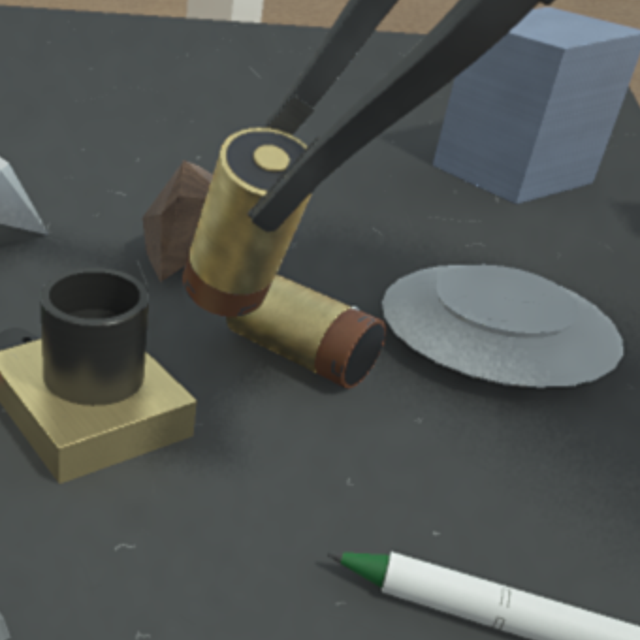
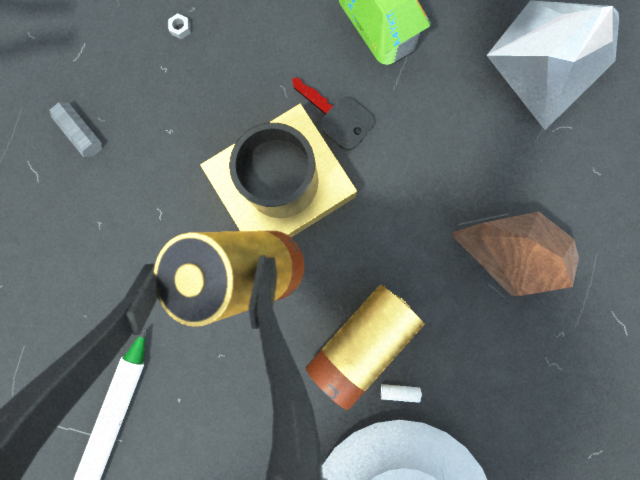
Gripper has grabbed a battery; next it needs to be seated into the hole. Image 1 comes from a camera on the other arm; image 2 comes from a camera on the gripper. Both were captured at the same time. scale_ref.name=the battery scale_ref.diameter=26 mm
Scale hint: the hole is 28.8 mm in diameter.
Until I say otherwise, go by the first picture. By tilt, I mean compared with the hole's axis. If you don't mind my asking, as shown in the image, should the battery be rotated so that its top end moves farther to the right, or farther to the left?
Its top end should move 8° farther to the left.
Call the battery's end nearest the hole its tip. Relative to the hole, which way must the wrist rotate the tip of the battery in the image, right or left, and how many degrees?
Right, 8 degrees
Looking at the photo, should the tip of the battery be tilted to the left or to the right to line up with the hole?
To the right.
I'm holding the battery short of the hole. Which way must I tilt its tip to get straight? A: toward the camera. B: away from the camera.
A
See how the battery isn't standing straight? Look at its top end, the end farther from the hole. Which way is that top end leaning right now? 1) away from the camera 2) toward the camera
2
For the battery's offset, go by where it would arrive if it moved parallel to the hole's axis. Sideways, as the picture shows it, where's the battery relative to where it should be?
Too far right
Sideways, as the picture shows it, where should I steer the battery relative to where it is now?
Further left
